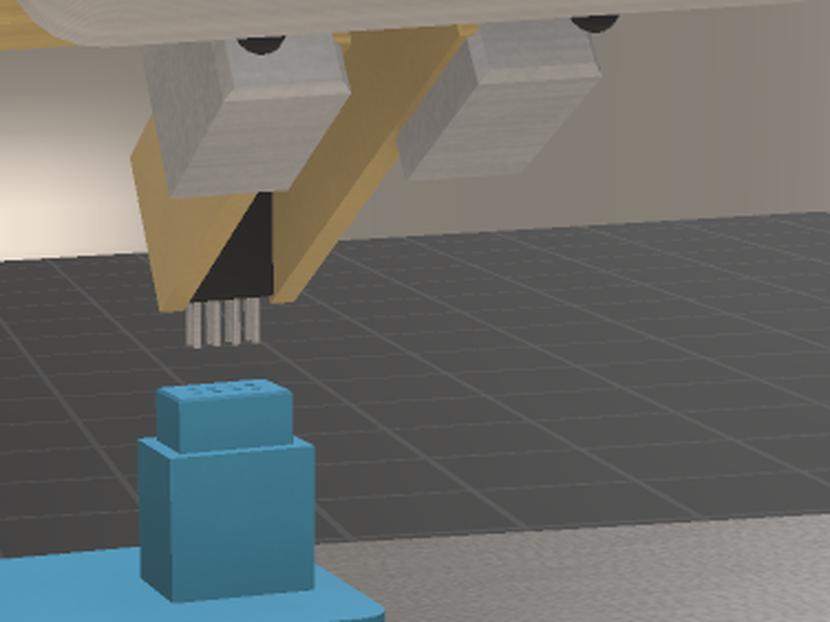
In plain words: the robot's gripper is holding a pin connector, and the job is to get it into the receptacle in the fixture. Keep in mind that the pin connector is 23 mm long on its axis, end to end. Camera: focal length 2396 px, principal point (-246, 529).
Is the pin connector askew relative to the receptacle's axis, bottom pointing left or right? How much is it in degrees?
0 degrees
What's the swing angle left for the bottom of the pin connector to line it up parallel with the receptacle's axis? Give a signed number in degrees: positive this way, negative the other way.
0
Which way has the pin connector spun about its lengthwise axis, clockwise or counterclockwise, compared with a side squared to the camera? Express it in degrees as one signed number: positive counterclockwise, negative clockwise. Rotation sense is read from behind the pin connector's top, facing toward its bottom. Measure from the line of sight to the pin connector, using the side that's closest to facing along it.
19
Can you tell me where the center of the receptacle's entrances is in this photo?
(223, 388)
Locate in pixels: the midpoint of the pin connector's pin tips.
(223, 343)
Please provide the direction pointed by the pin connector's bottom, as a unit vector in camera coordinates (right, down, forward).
[0.06, 0.97, 0.23]
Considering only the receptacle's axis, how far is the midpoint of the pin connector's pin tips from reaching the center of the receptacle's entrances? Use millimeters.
5.8 mm
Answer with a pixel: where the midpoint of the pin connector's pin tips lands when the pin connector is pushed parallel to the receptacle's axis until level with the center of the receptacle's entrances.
(224, 388)
